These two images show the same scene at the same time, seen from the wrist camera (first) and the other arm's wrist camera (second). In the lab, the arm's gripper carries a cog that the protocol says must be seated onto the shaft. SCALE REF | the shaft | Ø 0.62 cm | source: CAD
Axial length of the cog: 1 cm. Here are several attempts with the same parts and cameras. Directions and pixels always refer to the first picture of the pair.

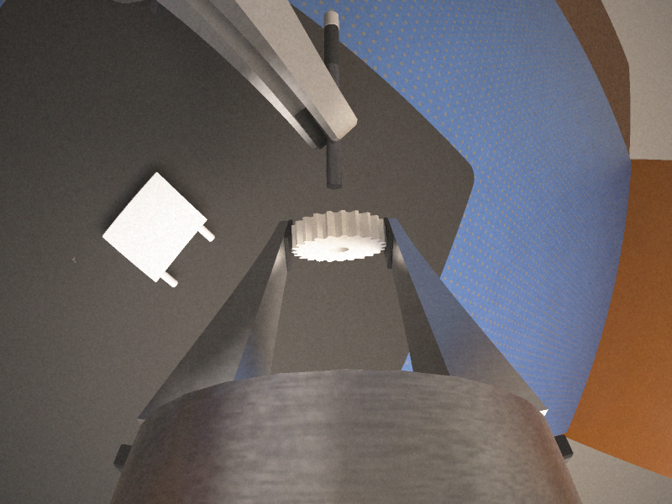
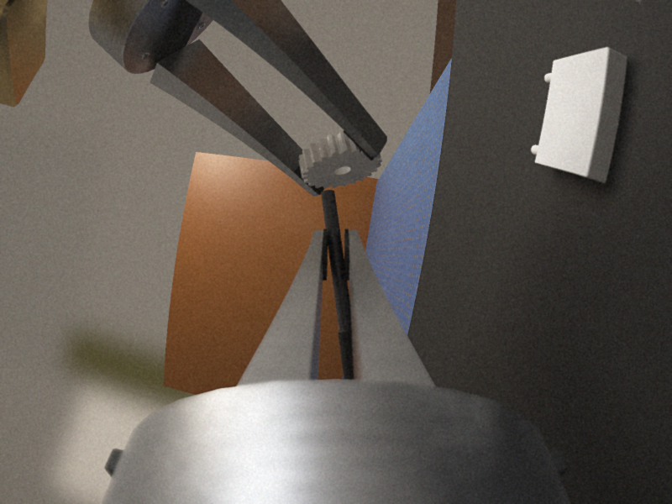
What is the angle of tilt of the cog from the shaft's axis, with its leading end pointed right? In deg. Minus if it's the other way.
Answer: -2
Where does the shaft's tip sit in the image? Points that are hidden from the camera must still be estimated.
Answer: (334, 186)
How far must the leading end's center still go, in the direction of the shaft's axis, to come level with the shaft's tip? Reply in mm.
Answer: 14.1 mm

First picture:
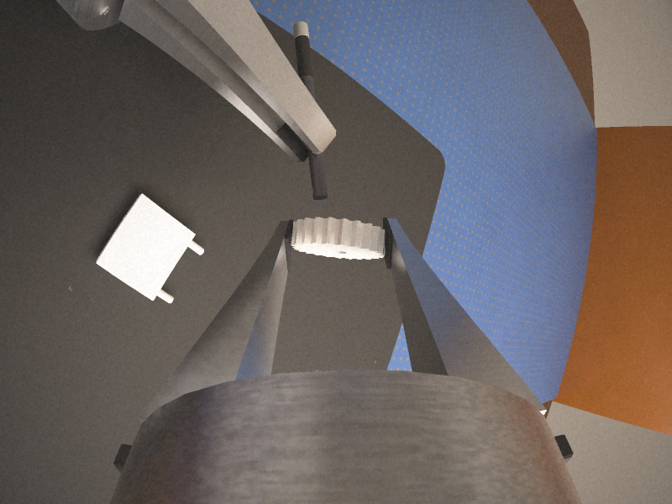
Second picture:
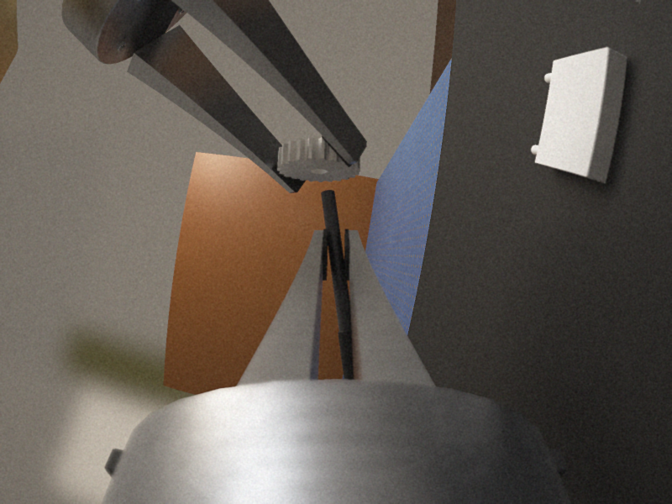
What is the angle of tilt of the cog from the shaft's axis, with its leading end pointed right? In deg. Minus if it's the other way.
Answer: 13
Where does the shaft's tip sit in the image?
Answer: (320, 197)
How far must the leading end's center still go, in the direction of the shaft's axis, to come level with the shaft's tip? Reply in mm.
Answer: 14.3 mm
